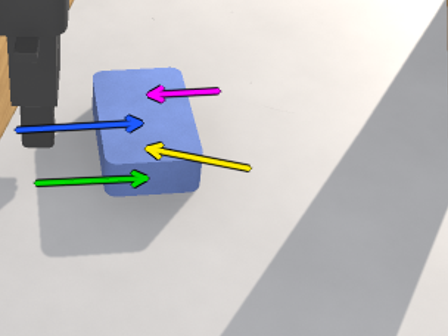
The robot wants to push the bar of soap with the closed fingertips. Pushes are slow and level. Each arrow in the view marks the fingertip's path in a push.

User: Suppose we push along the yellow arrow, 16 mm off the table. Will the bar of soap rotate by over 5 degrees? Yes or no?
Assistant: Yes
